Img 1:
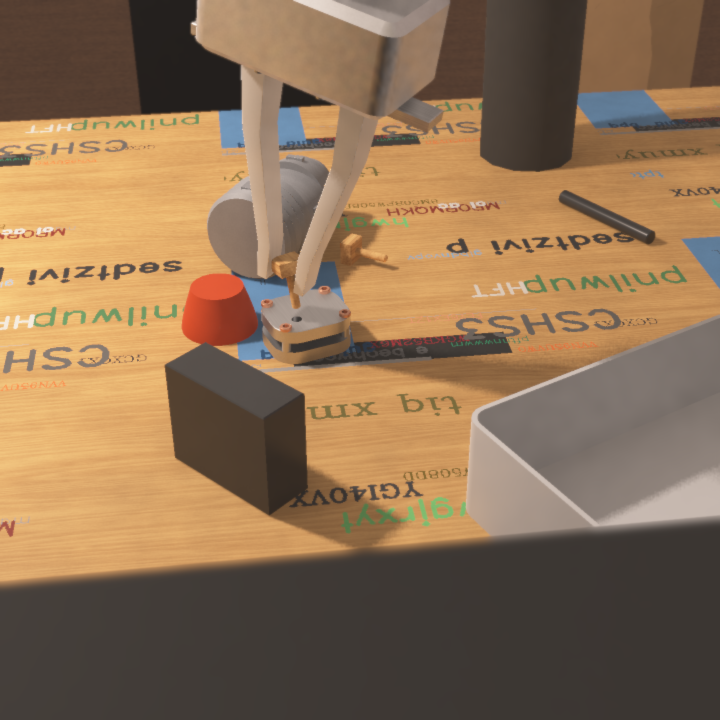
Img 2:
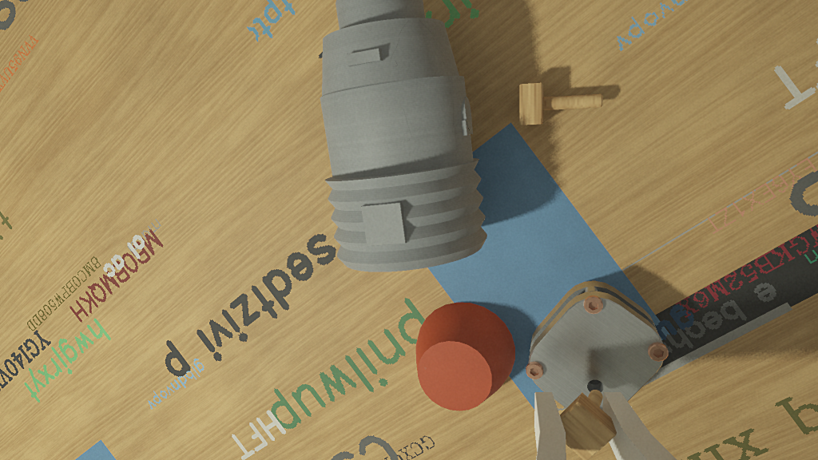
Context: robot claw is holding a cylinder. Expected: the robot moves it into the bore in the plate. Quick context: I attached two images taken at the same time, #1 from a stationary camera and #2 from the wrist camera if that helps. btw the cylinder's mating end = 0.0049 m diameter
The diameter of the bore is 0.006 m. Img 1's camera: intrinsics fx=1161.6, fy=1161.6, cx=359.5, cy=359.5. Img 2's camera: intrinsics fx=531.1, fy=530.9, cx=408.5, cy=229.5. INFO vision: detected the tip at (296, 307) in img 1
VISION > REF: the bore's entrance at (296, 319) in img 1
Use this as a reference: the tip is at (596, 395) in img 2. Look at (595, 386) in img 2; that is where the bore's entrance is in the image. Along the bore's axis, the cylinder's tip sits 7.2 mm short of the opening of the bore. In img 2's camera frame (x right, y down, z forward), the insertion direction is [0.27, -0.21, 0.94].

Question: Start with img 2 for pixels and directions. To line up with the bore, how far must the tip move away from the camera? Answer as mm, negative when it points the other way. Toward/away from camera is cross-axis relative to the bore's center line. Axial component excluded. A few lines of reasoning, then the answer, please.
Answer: Img 2: tip at (596, 395), bore at (595, 386)
Img 1: tip at (296, 307), bore at (296, 319)
Let g be the gap along the axis, d the offset away from img 2's camera, and s the offset to the right in img 2
s ≈ 0.0 mm
In img 2 it looks 3.0 mm out along the axis: 0.47 g + 0.88 d = 3.0
In img 1 it looks 6.3 mm out along the axis: 0.85 g - 0.48 d - 0.22 s = 6.3
Solving: g = 7.2 mm, d = -0.4 mm
Answer: 0.4
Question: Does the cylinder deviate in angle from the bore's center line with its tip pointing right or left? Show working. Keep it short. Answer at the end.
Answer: Tip at (596, 395)
20 mm back along its center line: (586, 419)
If it were straight, that would be at (600, 424)
The difference has a component of 12.5 px left
At about 3.1 px/mm, that's 12.5 / 3.1 = 4.0 mm
Its rear end leans asin(4.0 / 20) = 12° that way, so its tip points right
Answer: Right
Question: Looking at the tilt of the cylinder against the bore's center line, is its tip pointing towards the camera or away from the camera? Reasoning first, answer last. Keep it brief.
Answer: Tip at (596, 395)
20 mm back along its center line: (586, 419)
If it were straight, that would be at (600, 424)
The difference has a component of 4.6 px towards the camera
At about 2.71 px/mm, that's 4.6 / 2.71 = 1.7 mm
Its rear end leans asin(1.7 / 20) = 5° that way, so its tip points away from the camera
Answer: Away
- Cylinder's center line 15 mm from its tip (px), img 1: (291, 282)
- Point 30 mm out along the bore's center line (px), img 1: (295, 271)
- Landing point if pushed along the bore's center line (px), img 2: (595, 385)
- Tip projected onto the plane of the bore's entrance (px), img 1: (297, 318)
